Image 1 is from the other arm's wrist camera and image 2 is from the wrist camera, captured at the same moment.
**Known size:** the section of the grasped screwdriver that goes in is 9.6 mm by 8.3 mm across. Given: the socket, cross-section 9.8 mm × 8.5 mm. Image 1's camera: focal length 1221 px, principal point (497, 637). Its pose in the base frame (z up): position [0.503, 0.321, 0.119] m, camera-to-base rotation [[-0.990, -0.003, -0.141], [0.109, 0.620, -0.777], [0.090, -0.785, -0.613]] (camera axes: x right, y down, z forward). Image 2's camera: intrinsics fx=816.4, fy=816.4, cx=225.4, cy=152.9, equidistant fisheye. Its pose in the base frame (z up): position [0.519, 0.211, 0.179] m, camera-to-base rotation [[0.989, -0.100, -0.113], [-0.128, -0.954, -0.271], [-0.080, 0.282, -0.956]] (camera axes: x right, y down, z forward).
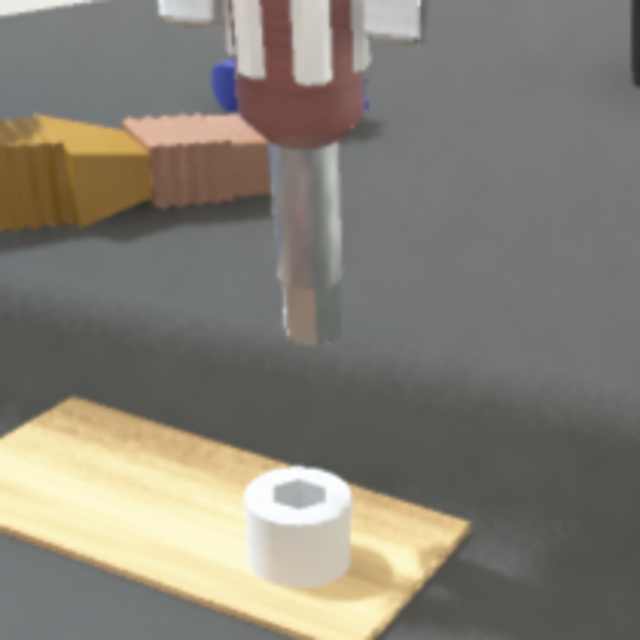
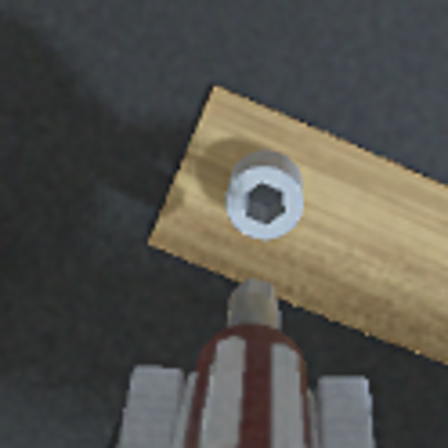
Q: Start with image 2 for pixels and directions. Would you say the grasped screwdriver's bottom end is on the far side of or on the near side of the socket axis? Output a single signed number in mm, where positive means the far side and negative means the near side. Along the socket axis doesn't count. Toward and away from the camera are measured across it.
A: 11.6
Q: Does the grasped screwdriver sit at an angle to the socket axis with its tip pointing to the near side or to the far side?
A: far side
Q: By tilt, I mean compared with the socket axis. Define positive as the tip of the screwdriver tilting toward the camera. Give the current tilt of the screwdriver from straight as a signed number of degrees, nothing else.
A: -7
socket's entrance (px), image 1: (298, 494)
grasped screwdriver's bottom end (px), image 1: (313, 332)
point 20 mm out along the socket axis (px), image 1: (297, 379)
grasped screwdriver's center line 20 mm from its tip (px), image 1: (306, 209)
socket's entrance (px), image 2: (264, 204)
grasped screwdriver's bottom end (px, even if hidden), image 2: (254, 299)
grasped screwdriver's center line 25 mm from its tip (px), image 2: (252, 350)
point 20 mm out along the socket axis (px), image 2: (260, 239)
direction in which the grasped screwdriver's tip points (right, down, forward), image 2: [0.05, -0.17, 0.98]
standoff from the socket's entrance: 22.3 mm
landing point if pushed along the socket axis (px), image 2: (259, 253)
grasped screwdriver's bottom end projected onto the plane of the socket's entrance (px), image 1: (313, 458)
